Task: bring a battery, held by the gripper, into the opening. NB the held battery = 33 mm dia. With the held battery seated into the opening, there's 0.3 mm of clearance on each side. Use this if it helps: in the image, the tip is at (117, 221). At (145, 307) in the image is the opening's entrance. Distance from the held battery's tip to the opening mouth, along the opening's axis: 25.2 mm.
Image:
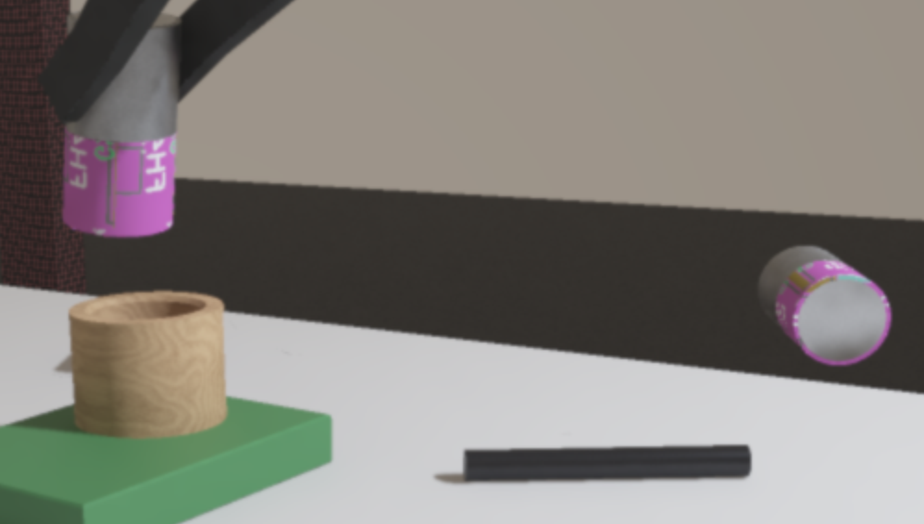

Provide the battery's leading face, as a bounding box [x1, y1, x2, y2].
[63, 205, 171, 237]
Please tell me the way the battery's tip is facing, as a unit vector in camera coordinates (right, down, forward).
[-0.04, 0.92, 0.38]
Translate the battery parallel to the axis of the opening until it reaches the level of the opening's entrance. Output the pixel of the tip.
(121, 302)
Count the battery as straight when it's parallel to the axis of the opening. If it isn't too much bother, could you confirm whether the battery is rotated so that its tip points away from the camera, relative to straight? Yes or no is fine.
Yes
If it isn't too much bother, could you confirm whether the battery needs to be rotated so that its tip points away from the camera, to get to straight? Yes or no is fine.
No
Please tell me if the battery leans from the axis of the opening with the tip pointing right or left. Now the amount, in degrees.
5° left
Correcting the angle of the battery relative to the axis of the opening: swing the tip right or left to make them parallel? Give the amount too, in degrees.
5° right
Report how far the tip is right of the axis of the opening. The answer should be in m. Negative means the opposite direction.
-0.007
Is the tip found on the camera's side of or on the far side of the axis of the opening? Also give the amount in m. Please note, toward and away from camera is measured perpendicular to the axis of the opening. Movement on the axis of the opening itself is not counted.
Can't tell exactly from this view: somewhere between 0.004 m to the far side and 0.016 m to the far side. A closer look or another angle would help.
